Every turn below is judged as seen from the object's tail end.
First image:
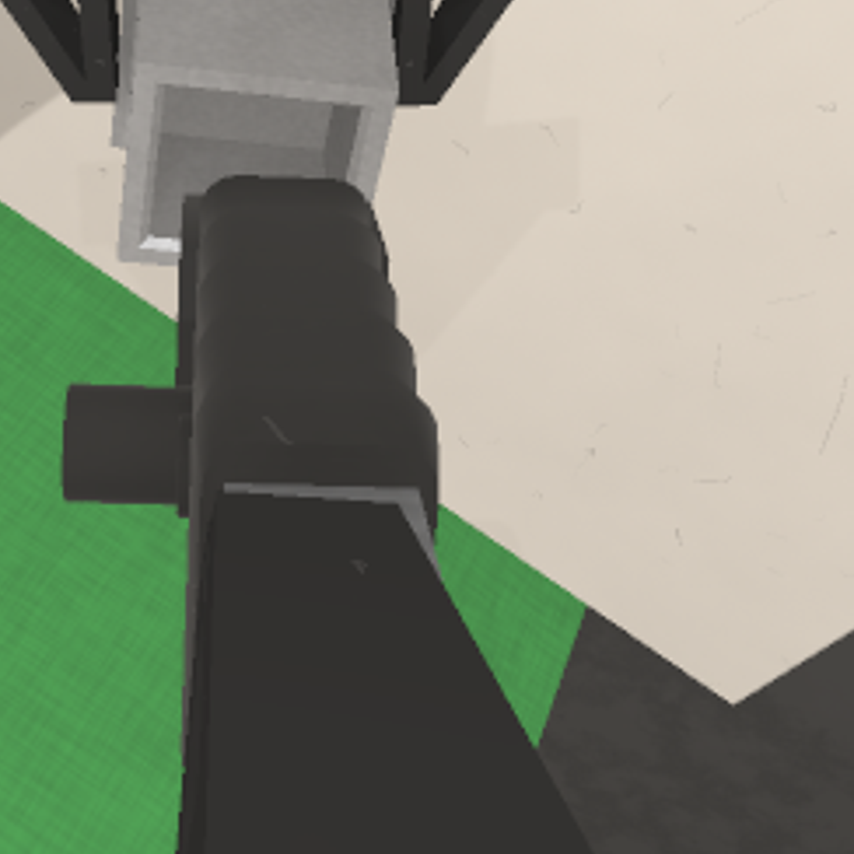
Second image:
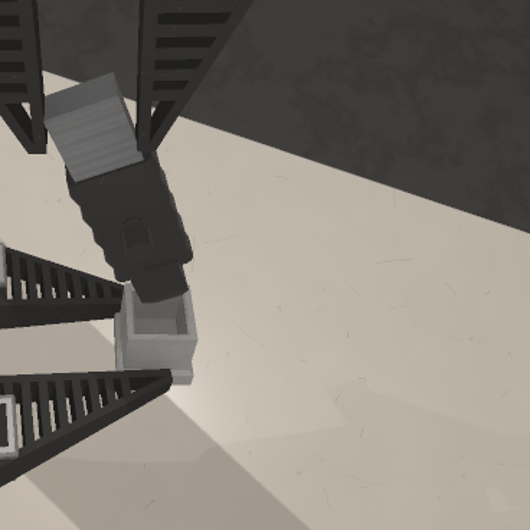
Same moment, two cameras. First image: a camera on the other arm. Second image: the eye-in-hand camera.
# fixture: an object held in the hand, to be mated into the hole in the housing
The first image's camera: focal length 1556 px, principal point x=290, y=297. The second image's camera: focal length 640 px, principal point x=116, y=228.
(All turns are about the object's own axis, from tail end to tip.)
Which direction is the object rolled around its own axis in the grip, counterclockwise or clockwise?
counterclockwise

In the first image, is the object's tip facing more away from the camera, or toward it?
away
